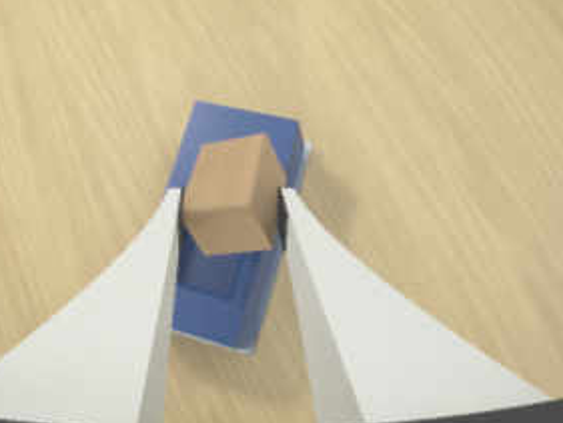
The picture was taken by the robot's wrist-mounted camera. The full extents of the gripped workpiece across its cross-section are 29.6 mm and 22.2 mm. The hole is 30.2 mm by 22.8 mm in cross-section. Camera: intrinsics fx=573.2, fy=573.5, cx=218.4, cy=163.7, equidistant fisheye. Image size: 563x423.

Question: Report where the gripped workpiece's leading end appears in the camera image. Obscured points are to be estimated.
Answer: (248, 217)
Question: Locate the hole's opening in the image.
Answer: (209, 245)
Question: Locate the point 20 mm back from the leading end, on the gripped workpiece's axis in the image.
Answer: (223, 172)
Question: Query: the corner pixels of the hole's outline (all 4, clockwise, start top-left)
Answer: (192, 197), (252, 212), (227, 295), (167, 277)
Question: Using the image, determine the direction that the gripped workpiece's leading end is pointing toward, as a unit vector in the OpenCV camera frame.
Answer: [0.40, 0.71, 0.58]
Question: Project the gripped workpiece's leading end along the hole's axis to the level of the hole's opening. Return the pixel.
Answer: (257, 229)
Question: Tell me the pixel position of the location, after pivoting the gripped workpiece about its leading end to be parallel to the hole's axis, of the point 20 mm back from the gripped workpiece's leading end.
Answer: (235, 201)
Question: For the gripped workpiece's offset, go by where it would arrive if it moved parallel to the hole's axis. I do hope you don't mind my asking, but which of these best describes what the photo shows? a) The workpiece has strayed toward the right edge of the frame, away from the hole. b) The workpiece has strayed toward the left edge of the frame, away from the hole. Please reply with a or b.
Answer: a
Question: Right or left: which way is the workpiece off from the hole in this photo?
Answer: It's off to the right.
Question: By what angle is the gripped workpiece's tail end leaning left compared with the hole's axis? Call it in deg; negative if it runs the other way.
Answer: 12.3
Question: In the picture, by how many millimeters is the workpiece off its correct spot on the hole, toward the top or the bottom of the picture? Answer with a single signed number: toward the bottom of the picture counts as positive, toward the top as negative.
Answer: -5.0 mm
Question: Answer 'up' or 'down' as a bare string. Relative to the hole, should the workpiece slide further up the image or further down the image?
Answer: down
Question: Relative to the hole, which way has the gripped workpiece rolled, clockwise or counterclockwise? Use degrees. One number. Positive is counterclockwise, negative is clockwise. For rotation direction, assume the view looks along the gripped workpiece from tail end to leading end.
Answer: 14.0
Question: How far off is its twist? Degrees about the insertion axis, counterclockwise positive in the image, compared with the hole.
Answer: +14.0
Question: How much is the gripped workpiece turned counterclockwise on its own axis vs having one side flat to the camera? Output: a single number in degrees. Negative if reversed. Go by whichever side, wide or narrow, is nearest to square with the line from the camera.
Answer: -31.3
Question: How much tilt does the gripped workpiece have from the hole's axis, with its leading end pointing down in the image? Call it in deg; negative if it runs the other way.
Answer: 29.6
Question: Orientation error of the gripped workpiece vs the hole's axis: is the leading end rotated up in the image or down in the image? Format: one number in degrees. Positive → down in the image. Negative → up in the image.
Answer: 29.6
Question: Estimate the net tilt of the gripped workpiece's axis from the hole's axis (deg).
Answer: 32.6°
